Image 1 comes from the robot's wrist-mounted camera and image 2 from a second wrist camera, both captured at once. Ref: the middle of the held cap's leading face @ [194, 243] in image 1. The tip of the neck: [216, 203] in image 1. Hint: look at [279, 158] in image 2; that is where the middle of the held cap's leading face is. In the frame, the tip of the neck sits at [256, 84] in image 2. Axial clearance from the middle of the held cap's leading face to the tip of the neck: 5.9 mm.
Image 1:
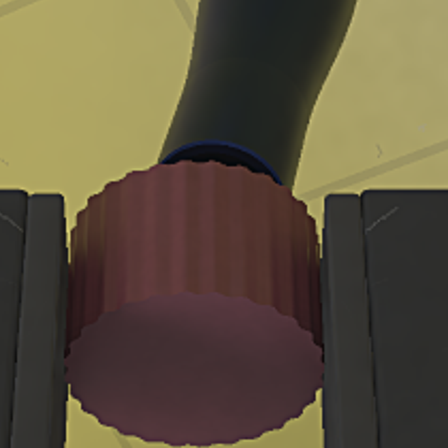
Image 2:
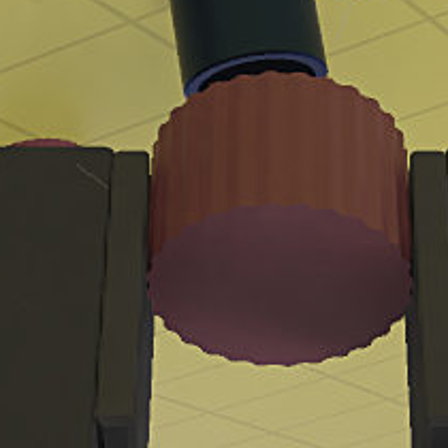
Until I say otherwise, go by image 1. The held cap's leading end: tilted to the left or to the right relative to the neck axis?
Left
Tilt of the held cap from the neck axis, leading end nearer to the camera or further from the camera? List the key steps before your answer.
If it were straight, the held cap would be seen about 33° from end-on
It's seen about 50° from end-on
Its rear end leans 50 - 33 = 17° further from the camera, so its leading end points nearer to the camera
Answer: Nearer
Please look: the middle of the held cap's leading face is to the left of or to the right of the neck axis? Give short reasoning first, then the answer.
Leading end at [194, 243], neck at [216, 203]
Gap along the axis ≈ 5.9 mm
Pushed straight on, it lands at [206, 203]
Its miss has a component of 9.6 px to the left
Scale that way ≈ 13.21 px/mm
Offset = 9.6 / 13.21 = 0.7 mm
Answer: Left
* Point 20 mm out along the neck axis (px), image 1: [172, 351]
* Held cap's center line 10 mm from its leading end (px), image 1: [194, 354]
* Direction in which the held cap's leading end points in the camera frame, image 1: [0.00, -0.73, 0.68]
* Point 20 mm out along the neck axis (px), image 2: [301, 347]
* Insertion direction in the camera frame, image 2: [-0.16, -0.90, 0.40]
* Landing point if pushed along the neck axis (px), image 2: [266, 83]
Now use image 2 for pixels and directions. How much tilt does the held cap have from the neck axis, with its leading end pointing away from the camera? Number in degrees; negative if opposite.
20
